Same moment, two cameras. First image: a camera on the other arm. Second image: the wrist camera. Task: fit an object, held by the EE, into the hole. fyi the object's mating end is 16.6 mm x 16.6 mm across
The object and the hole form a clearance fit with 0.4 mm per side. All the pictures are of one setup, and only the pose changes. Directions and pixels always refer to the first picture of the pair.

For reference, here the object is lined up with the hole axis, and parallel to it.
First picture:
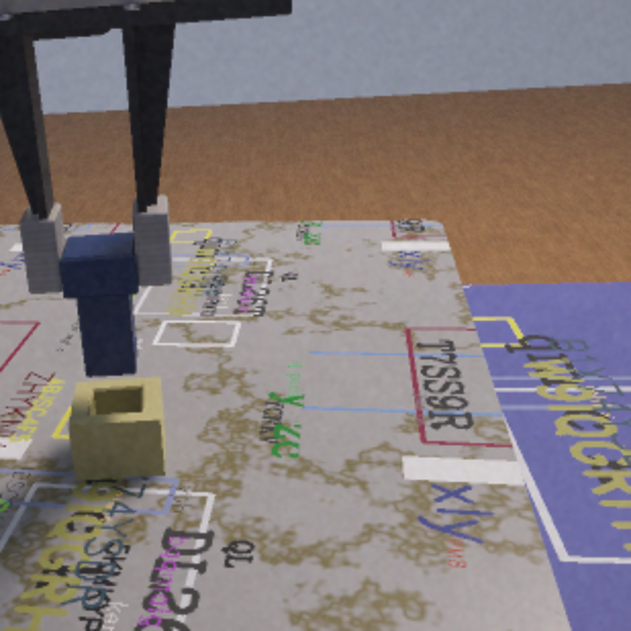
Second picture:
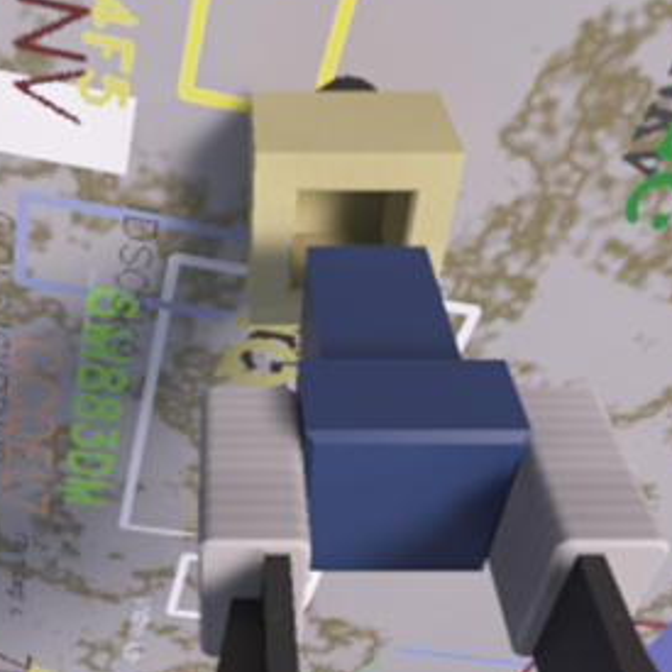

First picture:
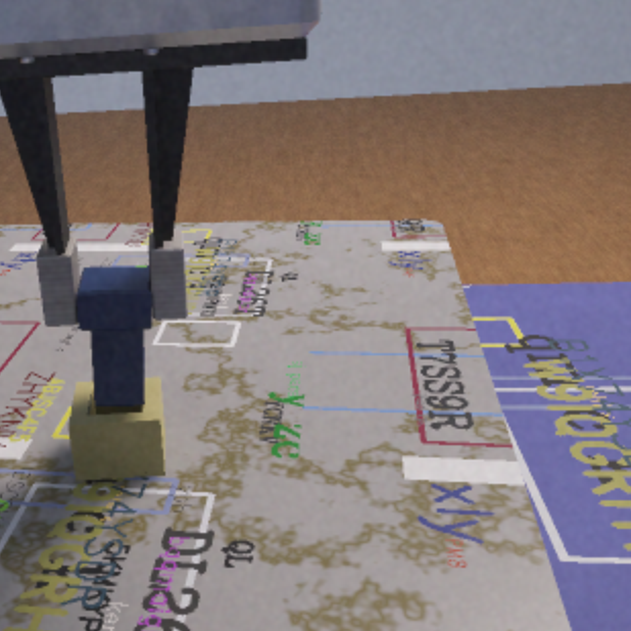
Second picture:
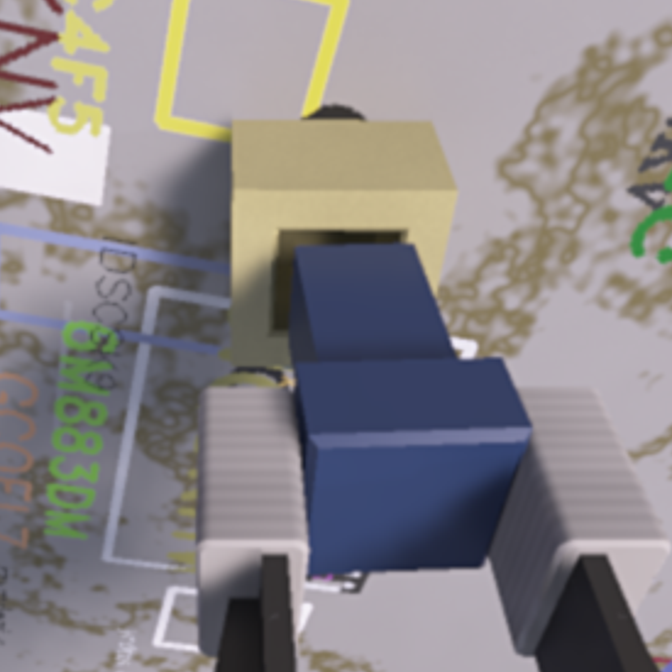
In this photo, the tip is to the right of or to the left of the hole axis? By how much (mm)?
Right, 2 mm
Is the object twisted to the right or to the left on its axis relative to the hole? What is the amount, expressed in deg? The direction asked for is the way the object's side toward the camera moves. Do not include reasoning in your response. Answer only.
0°
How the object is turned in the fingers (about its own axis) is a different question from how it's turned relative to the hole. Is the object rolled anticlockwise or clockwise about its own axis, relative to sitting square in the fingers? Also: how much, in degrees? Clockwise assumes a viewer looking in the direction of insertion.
0°
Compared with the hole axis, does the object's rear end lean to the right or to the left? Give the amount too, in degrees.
Right, 3°
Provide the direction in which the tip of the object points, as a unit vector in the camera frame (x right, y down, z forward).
[0.02, 0.91, 0.42]
